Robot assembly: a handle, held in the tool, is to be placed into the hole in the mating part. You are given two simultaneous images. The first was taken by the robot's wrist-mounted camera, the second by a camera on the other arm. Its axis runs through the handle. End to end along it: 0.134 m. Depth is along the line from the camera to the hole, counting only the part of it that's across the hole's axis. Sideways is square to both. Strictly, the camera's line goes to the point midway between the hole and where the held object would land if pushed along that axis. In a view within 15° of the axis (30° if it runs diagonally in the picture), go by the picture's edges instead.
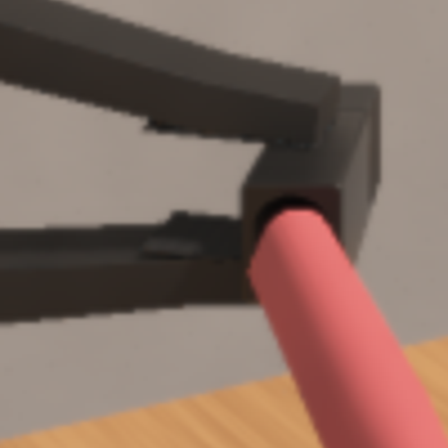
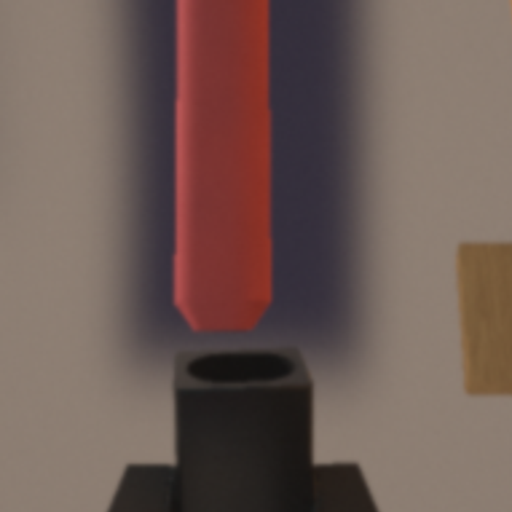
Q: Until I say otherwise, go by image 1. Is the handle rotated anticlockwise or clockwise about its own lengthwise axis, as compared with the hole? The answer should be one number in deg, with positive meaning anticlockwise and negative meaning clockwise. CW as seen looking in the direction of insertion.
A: -26

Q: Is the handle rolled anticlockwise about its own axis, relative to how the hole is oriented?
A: no

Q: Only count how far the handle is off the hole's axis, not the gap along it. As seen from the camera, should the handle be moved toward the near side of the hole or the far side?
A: far

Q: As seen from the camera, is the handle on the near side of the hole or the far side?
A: near

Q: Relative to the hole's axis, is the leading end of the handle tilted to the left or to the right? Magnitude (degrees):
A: 20° left

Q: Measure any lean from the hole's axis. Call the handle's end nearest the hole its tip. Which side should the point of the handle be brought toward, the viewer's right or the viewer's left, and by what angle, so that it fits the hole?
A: The viewer's right, 20°
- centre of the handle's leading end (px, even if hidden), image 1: (284, 244)
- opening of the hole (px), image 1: (292, 245)
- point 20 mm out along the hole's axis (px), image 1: (268, 302)
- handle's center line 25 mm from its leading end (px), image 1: (322, 319)
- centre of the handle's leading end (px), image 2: (222, 330)
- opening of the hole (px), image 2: (240, 366)
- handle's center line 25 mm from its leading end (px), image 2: (222, 160)
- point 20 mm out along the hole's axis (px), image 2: (239, 232)
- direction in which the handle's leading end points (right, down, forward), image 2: [0.01, 0.99, -0.17]
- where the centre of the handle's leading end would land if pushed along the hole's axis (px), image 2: (223, 367)
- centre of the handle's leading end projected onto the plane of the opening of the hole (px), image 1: (290, 229)
